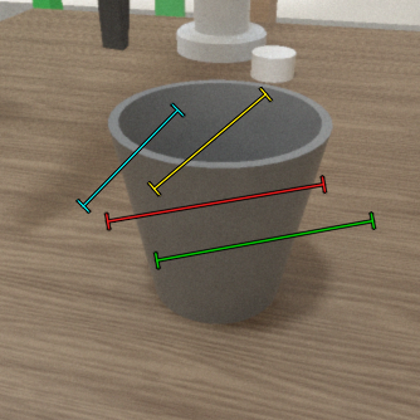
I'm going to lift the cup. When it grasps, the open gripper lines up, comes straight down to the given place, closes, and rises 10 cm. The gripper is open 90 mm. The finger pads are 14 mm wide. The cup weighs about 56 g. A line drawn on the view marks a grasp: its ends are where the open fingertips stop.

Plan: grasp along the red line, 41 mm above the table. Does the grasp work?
Yes
